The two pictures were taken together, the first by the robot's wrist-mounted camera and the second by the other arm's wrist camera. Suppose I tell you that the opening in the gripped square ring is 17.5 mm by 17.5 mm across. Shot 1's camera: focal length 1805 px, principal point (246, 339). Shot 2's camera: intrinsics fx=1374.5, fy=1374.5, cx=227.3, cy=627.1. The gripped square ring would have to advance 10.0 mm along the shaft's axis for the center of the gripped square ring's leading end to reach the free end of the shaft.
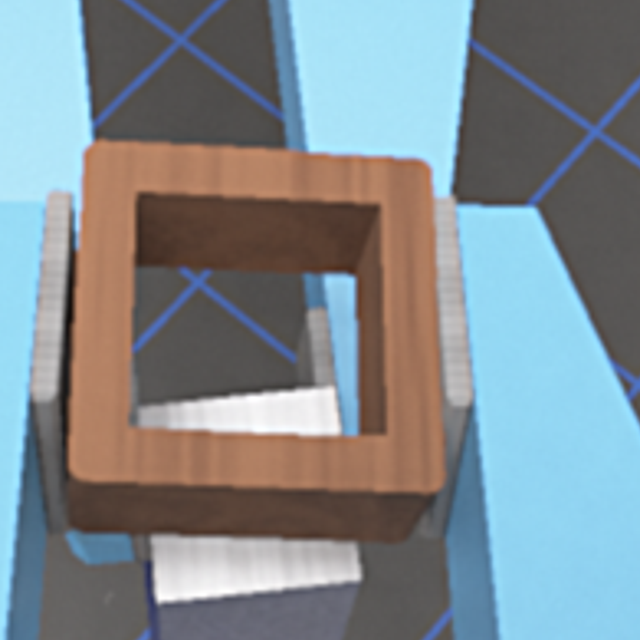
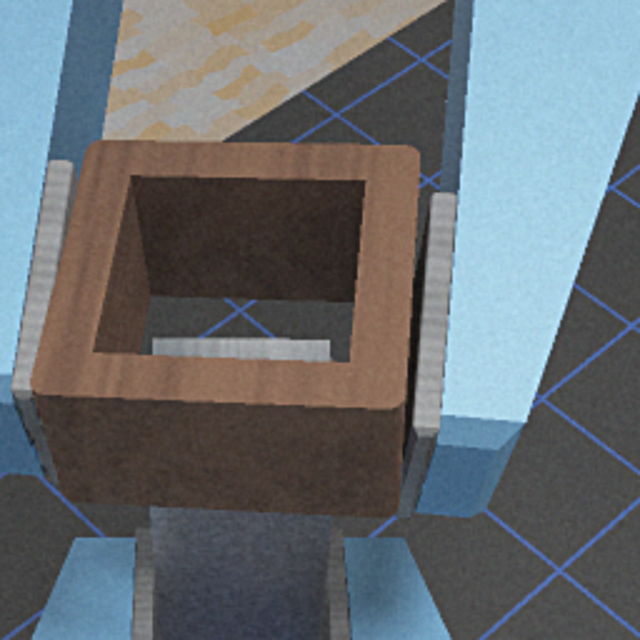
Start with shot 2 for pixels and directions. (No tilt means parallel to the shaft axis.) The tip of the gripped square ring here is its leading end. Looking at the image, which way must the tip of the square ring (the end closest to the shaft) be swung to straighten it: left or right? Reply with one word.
left

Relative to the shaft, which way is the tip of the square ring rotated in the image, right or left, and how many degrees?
Right, 5 degrees

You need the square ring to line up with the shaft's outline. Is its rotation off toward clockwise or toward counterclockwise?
It's off toward clockwise.

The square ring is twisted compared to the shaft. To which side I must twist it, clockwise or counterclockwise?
Counterclockwise

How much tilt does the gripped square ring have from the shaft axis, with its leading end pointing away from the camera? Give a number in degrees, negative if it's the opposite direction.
1

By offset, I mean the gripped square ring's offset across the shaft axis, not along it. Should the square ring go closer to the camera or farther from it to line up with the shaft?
Farther

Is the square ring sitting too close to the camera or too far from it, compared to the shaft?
Too close
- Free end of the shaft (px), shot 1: (247, 492)
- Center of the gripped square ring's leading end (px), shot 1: (241, 377)
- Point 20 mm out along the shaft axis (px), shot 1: (253, 407)
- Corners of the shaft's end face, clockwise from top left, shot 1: (138, 407), (333, 387), (360, 579), (157, 601)
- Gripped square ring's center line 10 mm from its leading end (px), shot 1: (255, 325)
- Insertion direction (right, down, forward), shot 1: [-0.02, 0.37, 0.93]
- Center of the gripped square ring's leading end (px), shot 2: (244, 381)
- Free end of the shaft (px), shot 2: (242, 407)
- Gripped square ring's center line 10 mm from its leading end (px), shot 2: (236, 289)
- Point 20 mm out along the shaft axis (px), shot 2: (246, 230)
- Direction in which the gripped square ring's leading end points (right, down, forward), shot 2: [0.07, 0.51, 0.86]
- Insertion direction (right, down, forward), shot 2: [-0.01, 0.52, 0.85]
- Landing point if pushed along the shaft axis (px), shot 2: (242, 461)
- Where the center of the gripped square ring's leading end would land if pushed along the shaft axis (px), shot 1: (239, 421)

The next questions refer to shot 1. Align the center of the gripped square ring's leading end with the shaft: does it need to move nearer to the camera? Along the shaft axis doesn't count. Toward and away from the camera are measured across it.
Yes

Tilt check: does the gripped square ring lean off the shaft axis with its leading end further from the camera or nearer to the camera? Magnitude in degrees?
Nearer, 1°
